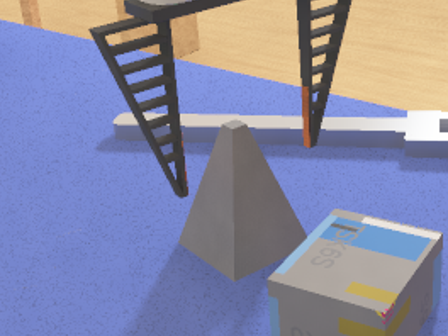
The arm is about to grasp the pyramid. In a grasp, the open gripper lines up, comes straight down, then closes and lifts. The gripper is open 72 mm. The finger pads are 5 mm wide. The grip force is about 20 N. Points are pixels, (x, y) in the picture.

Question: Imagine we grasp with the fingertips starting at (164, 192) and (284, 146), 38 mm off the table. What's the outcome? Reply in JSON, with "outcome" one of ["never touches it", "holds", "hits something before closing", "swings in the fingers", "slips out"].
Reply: {"outcome": "holds"}
